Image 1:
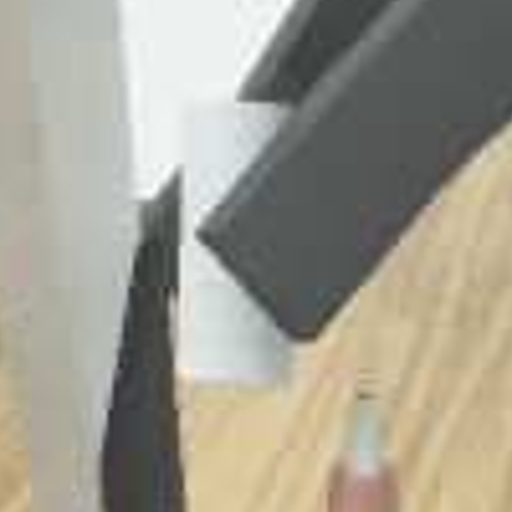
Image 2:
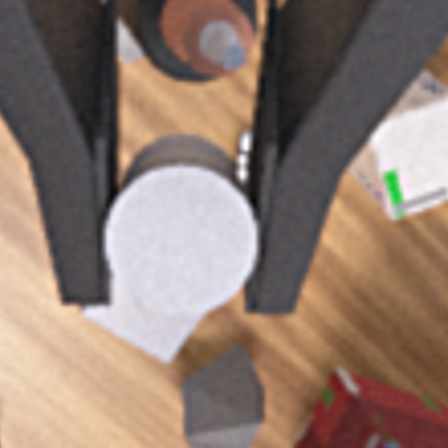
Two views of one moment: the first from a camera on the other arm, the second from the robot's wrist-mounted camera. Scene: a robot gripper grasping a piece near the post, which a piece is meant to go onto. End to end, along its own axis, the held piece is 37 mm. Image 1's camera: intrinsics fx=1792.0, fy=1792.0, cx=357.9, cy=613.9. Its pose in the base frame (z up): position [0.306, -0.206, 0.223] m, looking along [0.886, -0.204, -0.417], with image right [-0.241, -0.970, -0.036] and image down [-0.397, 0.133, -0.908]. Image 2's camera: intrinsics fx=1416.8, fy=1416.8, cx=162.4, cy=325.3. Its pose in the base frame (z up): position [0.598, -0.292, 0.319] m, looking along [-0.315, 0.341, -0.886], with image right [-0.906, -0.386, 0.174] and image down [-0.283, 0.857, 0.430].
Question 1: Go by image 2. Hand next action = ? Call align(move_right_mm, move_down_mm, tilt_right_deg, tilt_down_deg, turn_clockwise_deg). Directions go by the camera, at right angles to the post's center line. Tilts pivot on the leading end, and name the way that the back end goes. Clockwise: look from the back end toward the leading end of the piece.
align(7.1, -17.1, 9, 9, 0)
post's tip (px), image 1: (364, 395)
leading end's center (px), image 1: (234, 383)
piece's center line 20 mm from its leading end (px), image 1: (238, 236)
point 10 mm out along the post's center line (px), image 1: (364, 325)
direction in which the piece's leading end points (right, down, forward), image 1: [-0.03, 0.99, 0.14]
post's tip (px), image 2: (234, 56)
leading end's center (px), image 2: (181, 194)
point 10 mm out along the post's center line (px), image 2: (250, 72)
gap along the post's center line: 2.7 mm
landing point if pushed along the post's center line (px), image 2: (178, 188)
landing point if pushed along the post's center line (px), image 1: (235, 402)
